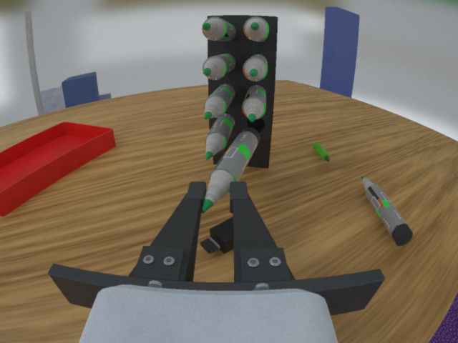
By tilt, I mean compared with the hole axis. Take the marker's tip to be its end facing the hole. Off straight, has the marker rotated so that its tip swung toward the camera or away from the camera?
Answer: Toward the camera

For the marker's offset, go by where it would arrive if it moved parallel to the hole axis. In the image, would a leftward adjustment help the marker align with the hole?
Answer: No

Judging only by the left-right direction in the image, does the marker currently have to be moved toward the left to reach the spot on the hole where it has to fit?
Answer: No

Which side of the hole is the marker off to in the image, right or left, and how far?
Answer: Left, 2.8 mm

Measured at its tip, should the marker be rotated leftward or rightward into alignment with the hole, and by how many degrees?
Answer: Leftward, 10°

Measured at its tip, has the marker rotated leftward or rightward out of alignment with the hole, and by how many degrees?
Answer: Rightward, 10°
